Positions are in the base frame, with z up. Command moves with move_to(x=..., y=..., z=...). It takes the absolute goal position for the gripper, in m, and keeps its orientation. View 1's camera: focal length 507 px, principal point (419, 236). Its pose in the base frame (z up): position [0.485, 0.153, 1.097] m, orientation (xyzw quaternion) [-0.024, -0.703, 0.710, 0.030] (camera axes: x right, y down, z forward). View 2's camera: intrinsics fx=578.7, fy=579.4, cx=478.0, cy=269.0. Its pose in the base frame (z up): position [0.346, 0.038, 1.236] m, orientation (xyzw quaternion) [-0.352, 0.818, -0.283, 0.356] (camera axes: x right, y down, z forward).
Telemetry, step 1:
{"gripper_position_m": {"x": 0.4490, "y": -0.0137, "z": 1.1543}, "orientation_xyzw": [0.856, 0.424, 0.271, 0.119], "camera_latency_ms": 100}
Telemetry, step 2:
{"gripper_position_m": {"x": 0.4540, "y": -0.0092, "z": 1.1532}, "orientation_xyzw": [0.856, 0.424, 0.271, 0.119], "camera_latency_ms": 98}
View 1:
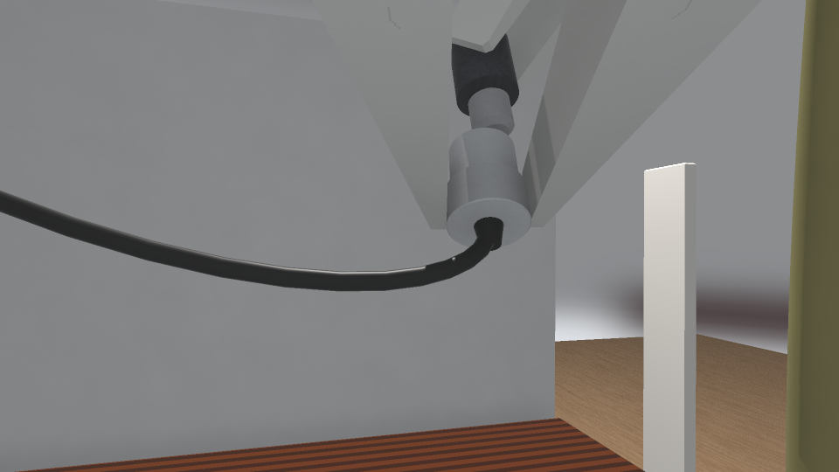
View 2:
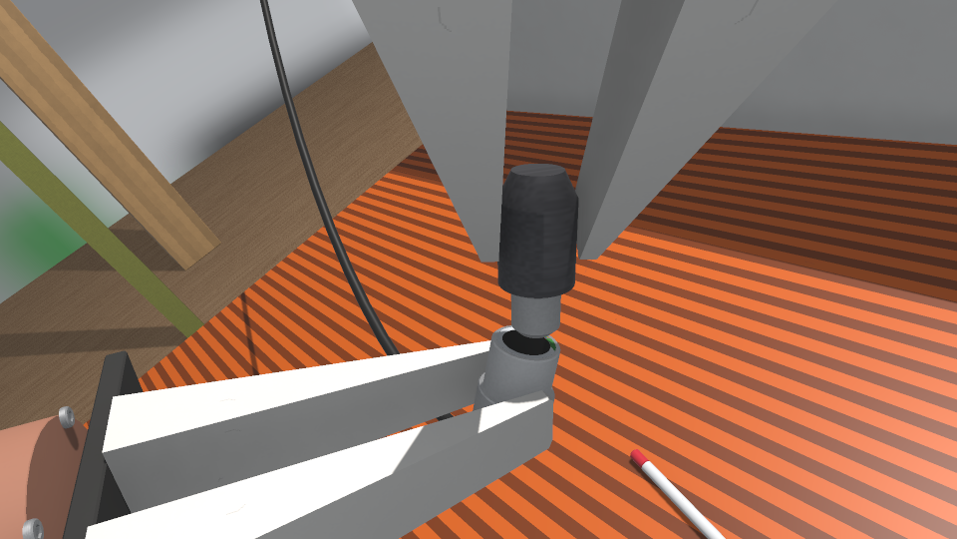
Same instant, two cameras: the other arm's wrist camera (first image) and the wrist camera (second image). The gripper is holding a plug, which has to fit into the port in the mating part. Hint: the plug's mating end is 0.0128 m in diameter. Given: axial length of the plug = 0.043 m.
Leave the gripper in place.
move_to(x=0.4540, y=-0.0092, z=1.1532)
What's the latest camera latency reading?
98 ms
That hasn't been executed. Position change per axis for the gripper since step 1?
{"x": 0.0050, "y": 0.0045, "z": -0.0011}
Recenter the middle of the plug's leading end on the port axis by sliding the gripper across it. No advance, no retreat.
move_to(x=0.4581, y=-0.0104, z=1.1526)
